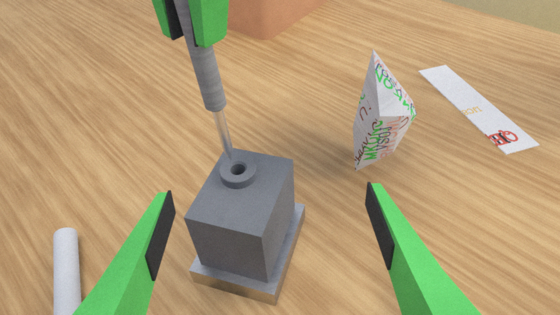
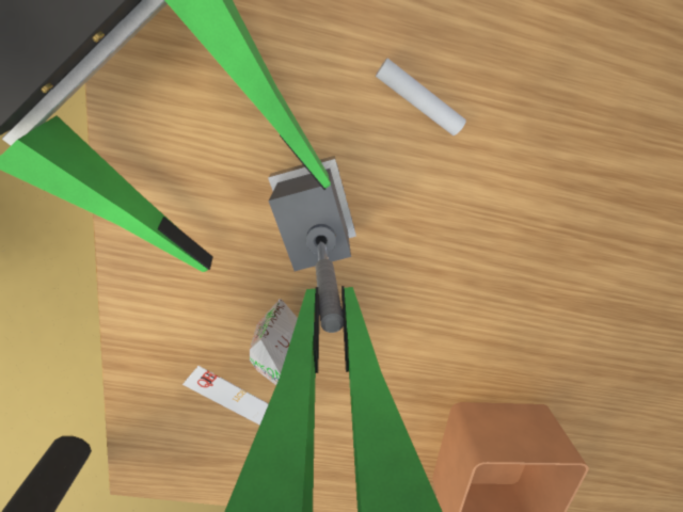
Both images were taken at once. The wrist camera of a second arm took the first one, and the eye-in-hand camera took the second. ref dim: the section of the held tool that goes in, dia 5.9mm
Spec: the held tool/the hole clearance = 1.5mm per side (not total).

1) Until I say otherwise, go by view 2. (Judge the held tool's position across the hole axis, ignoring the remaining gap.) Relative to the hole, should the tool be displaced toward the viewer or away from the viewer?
Away from the viewer
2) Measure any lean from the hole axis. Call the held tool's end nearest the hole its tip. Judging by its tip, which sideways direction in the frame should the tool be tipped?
Right
